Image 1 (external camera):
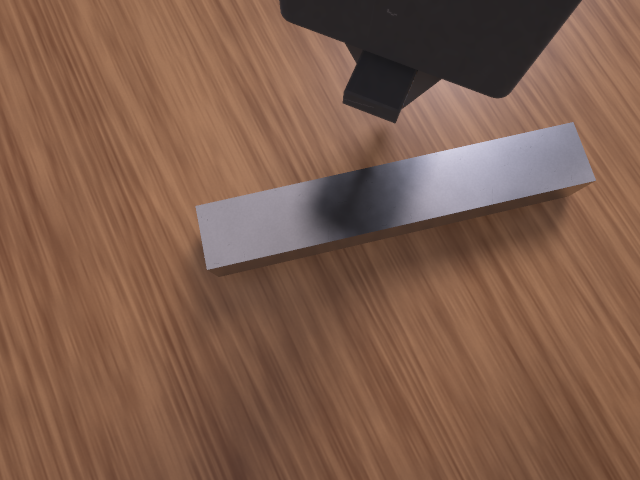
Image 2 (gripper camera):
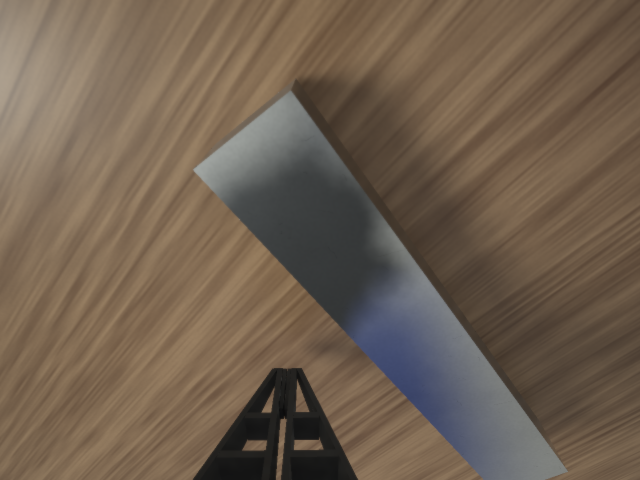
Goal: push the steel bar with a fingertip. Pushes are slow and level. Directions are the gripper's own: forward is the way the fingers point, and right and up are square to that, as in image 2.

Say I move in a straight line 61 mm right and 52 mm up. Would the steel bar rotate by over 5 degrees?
Yes

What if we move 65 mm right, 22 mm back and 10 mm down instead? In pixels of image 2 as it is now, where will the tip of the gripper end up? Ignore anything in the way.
(512, 457)
